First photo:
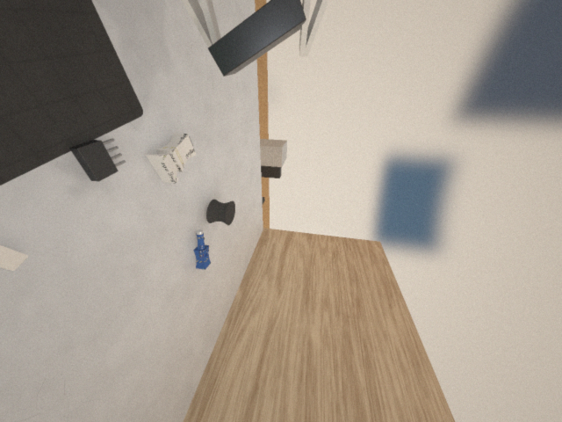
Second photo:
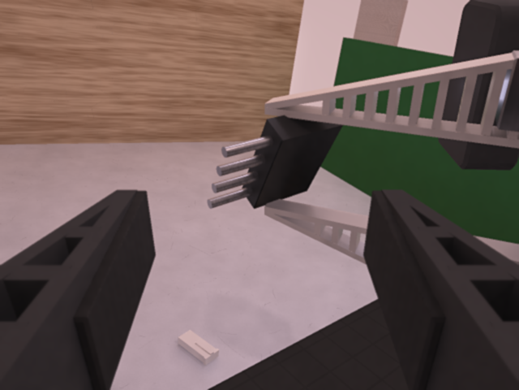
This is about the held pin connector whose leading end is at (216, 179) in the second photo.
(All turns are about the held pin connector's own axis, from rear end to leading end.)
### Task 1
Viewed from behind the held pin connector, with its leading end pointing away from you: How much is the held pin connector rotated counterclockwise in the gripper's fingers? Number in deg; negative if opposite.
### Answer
27
